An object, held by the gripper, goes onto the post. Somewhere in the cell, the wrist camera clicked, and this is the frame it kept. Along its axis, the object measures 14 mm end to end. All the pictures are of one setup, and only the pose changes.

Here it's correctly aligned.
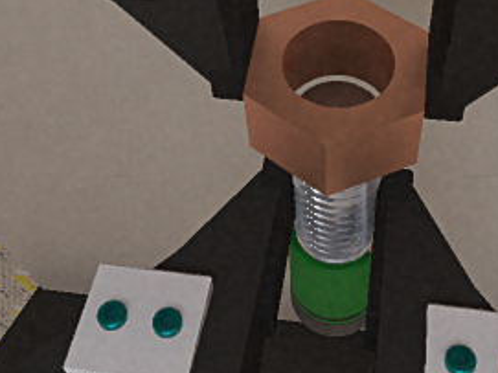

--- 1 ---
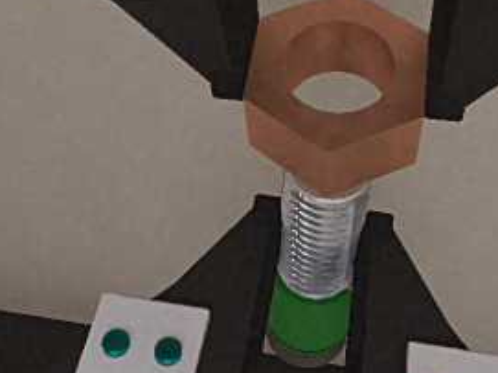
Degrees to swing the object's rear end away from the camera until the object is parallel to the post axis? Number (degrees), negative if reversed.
6
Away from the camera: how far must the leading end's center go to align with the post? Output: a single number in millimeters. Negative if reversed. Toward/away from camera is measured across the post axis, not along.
0.1
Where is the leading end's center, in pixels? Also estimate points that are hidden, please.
(336, 114)
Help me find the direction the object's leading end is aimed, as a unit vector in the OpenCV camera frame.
[0.03, 0.61, 0.80]

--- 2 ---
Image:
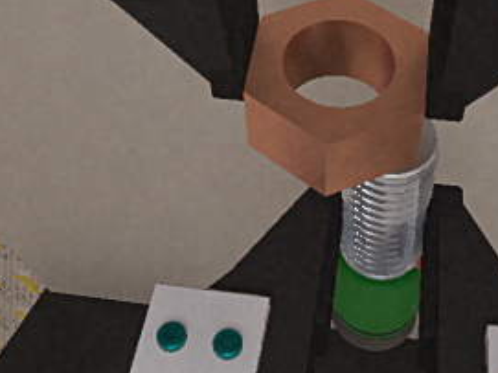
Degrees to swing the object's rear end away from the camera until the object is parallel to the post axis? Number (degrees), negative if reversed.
-1
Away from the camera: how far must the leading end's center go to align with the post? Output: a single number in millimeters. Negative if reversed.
-1.5
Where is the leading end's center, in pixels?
(336, 116)
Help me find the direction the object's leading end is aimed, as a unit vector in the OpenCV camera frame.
[0.02, 0.66, 0.75]
